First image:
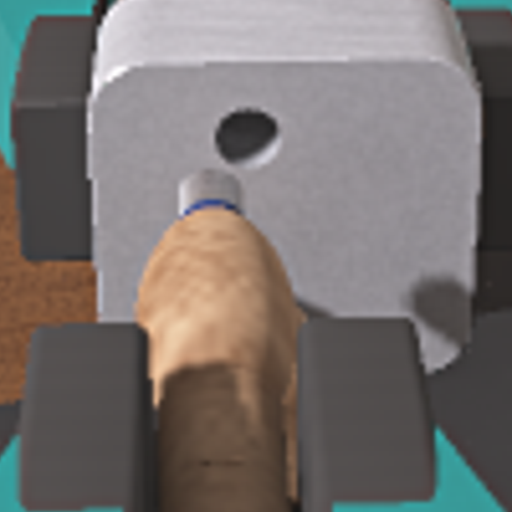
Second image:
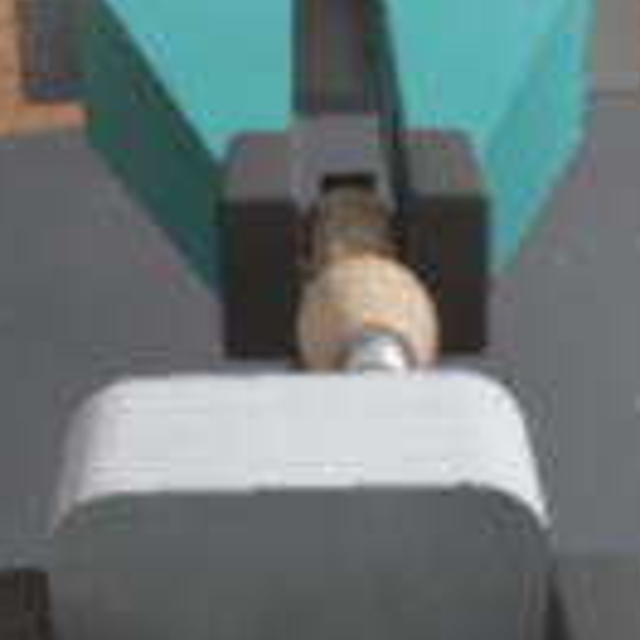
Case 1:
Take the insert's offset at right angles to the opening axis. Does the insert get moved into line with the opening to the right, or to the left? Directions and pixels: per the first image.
right

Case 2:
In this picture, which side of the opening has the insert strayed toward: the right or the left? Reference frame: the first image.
It has strayed toward the left.

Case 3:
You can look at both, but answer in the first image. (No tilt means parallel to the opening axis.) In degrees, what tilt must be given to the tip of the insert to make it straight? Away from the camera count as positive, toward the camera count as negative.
+8°
